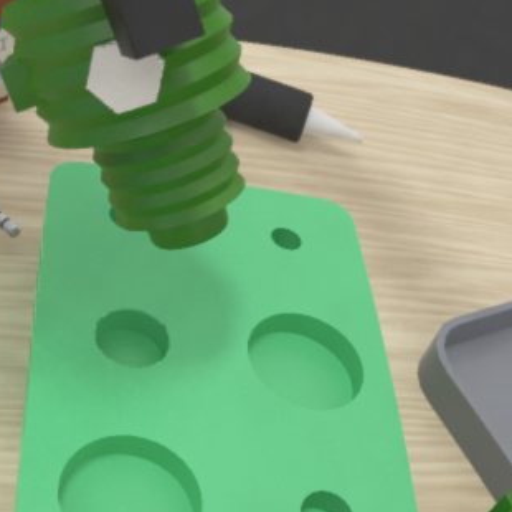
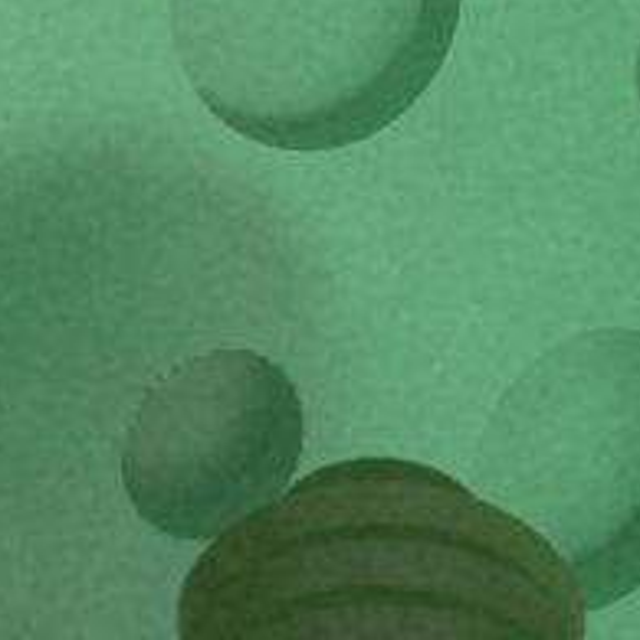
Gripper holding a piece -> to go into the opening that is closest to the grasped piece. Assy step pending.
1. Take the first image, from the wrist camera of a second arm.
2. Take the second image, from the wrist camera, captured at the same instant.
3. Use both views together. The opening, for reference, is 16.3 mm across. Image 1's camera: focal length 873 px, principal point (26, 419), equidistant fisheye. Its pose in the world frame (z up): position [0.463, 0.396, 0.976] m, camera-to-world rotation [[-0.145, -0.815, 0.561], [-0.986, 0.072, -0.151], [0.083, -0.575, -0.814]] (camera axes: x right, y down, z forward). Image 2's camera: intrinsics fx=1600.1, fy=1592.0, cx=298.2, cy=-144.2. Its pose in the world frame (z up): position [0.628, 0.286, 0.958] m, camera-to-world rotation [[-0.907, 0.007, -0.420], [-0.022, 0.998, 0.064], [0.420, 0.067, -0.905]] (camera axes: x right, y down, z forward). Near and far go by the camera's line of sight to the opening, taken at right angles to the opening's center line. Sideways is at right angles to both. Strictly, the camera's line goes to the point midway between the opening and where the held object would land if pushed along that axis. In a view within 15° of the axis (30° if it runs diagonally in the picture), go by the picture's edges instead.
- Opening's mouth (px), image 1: (132, 336)
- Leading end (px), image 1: (190, 230)
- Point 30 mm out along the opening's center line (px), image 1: (160, 233)
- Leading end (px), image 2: (378, 538)
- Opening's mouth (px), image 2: (217, 447)
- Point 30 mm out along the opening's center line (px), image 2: (385, 627)
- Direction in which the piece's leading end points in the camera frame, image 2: [0.03, -0.44, 0.90]
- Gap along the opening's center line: 30.0 mm
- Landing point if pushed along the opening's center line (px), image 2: (211, 375)
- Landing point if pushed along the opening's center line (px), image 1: (159, 333)
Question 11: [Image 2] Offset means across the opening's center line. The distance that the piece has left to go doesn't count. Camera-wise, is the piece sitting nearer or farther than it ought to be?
nearer
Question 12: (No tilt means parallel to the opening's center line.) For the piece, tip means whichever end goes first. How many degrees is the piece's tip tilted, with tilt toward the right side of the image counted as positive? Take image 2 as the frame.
34°
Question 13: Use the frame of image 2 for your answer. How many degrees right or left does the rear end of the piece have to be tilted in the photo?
34° right.
